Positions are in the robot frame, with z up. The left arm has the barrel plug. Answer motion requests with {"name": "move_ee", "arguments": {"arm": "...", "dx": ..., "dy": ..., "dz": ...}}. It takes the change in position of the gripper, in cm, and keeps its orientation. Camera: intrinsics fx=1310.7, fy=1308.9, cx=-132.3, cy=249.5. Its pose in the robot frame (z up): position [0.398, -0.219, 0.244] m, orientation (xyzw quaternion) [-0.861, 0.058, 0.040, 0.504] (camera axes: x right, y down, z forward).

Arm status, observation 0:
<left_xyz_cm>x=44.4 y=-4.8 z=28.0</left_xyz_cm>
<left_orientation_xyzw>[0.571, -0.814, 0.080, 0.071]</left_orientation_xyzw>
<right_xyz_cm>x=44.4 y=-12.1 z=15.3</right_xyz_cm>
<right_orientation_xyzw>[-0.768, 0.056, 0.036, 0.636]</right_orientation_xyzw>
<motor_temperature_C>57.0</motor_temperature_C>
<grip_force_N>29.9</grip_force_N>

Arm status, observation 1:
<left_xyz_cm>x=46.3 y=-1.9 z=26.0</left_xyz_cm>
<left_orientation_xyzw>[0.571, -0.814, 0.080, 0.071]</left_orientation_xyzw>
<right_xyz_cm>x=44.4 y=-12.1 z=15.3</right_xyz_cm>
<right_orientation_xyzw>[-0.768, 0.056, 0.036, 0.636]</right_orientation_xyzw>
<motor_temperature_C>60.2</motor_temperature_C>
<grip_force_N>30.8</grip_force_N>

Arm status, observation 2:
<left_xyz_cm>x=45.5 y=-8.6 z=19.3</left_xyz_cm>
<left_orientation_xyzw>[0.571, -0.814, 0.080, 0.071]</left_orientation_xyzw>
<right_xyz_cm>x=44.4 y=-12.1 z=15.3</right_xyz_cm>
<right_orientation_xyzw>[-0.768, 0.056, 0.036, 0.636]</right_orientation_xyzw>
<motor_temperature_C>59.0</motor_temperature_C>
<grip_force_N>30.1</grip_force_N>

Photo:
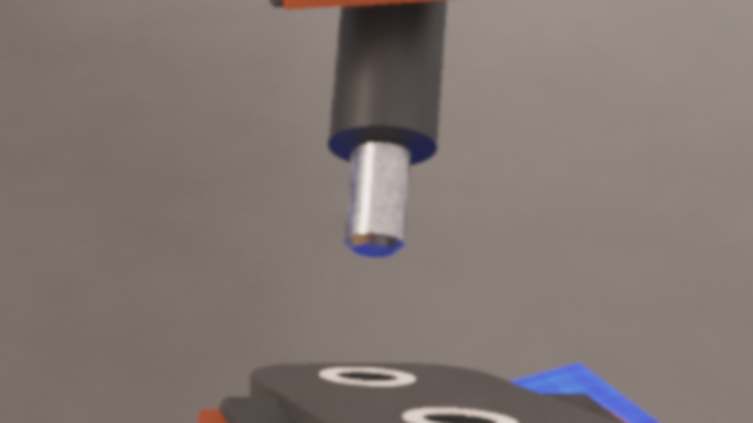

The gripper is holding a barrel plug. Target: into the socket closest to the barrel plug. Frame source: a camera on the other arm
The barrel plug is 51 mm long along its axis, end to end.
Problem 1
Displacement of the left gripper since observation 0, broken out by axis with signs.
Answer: x=1.1 y=-3.8 z=-8.7
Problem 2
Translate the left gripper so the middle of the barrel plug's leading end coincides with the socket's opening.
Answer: {"name": "move_ee", "arguments": {"arm": "left", "dx": -0.1, "dy": -0.2, "dz": -1.4}}
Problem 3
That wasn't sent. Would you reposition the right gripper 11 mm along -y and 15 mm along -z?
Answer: {"name": "move_ee", "arguments": {"arm": "right", "dx": 0.0, "dy": -1.1, "dz": -1.5}}
